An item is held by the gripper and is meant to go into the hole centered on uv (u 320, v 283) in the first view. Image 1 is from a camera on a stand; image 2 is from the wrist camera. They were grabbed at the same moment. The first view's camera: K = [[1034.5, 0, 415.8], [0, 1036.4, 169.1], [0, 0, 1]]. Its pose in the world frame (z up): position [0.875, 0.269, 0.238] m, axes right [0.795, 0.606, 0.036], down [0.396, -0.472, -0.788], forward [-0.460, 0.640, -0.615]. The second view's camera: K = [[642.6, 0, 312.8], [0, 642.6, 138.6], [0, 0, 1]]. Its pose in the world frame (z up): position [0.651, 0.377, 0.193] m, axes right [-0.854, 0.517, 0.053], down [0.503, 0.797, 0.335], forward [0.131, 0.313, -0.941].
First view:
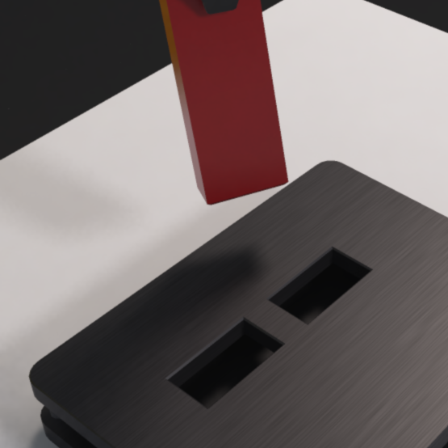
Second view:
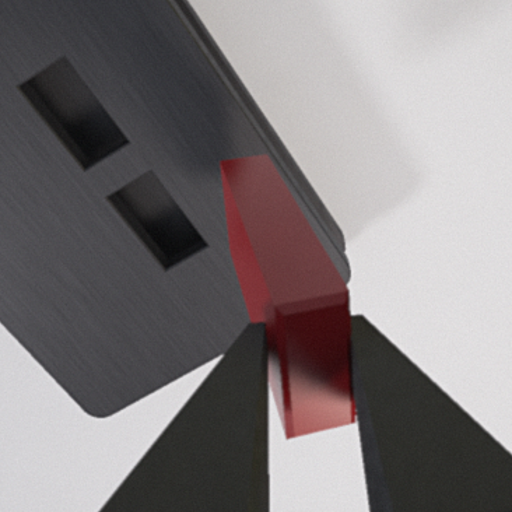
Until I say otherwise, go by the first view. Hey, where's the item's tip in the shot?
[243, 188]
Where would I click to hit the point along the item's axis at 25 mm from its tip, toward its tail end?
[229, 112]
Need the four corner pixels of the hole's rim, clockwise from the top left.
[268, 298], [332, 247], [370, 269], [307, 323]
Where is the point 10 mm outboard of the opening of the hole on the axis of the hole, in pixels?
[319, 258]
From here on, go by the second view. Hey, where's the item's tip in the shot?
[247, 201]
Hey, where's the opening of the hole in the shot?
[158, 222]
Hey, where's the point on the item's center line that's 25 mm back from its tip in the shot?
[265, 244]
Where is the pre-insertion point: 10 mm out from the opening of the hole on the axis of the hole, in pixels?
[151, 239]
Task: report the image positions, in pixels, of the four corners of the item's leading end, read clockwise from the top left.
[224, 163], [261, 157], [269, 238], [233, 244]
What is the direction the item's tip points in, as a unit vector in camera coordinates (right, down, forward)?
[-0.25, -0.28, 0.93]
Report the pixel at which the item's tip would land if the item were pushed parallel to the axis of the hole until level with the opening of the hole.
[250, 172]
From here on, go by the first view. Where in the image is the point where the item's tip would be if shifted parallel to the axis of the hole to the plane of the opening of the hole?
[247, 237]
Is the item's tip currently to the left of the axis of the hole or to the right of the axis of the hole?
Left
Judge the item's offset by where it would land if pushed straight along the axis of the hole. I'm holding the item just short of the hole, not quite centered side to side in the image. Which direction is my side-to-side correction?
Rightward.
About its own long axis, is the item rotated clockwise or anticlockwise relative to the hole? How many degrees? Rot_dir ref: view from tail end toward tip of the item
Clockwise, 28 deg
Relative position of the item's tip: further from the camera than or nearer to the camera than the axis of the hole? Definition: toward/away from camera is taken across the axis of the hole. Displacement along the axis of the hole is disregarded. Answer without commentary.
Further
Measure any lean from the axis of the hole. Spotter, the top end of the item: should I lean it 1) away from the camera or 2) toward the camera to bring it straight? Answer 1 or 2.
2
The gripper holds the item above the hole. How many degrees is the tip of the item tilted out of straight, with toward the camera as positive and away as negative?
+11°
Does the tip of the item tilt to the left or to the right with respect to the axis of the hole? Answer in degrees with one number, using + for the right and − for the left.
5
